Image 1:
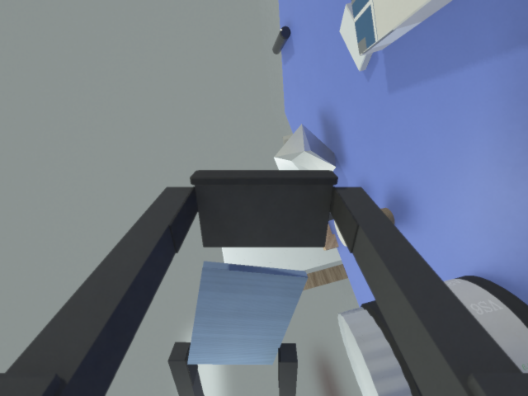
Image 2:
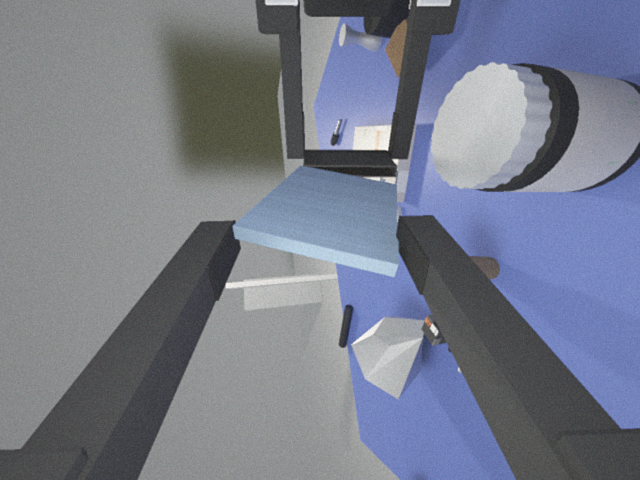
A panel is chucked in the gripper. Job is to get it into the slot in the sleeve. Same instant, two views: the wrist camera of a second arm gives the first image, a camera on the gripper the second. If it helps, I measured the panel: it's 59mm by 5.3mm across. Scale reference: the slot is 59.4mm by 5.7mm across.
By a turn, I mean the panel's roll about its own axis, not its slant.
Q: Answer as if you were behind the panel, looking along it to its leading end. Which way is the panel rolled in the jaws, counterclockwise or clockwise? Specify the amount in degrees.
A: clockwise, 8°
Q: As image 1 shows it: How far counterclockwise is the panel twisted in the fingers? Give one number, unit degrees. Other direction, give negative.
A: 8
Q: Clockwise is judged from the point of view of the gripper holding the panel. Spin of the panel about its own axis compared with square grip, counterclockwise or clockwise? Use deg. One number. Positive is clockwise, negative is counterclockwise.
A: 8
